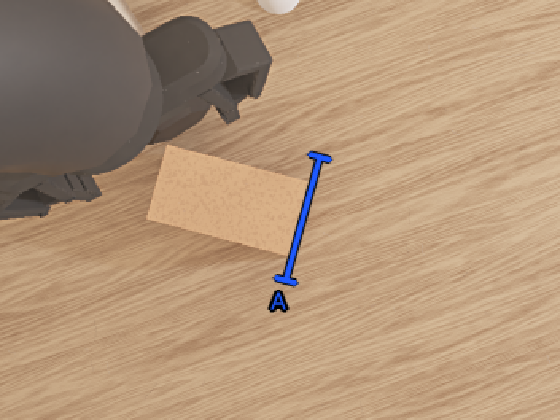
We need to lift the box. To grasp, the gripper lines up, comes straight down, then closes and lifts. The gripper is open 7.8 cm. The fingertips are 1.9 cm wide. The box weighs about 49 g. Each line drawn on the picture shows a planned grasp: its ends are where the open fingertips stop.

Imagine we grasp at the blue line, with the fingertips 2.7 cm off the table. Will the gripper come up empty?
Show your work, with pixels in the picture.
Open fingertips: (285, 280) and (319, 157)
Way in: clear.
The fingers overlap it by 2.2 cm from their tips.
Width at the pads: 4.5 cm
Once gripped, the pads press on it head-on.
Weight: about 49 g
Center of mass: (233, 203), 4.2 cm horizontally from the middle of where it's gripped
The pads can hold that.
Answer: No.
